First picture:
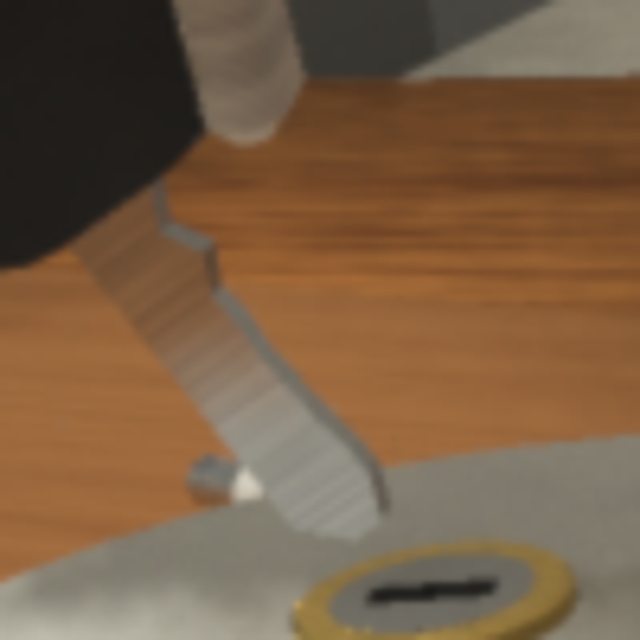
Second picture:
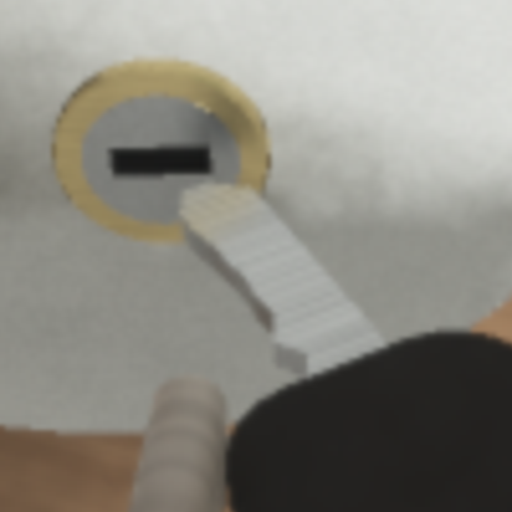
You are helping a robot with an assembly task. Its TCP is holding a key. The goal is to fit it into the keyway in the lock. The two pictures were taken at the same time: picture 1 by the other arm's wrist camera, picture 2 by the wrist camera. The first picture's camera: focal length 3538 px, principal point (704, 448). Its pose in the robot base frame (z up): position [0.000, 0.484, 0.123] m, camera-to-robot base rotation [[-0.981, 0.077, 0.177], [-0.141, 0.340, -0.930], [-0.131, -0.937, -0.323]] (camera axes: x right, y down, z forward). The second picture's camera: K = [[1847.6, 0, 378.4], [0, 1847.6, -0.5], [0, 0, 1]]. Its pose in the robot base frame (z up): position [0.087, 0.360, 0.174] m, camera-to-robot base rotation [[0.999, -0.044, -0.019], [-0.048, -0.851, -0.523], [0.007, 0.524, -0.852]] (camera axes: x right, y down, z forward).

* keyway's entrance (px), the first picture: (431, 592)
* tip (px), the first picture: (371, 523)
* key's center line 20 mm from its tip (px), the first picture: (194, 298)
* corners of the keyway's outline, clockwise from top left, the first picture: (372, 588), (500, 579), (491, 596), (362, 605)
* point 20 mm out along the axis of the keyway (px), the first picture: (386, 322)
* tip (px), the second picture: (195, 199)
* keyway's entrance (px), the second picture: (160, 160)
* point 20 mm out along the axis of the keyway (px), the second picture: (138, 304)
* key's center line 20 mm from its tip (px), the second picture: (296, 323)
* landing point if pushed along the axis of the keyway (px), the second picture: (200, 163)
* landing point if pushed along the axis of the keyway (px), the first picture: (384, 593)

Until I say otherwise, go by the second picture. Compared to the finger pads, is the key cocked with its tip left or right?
left

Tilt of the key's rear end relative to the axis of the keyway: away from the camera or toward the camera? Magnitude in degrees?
8° toward

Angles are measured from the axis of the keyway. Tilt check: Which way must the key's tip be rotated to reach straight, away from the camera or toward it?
The tip must be rotated 8° toward the camera.

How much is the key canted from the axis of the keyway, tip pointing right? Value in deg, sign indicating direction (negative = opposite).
-28

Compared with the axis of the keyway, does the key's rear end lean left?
no

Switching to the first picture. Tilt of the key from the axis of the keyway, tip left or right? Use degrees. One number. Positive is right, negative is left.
28
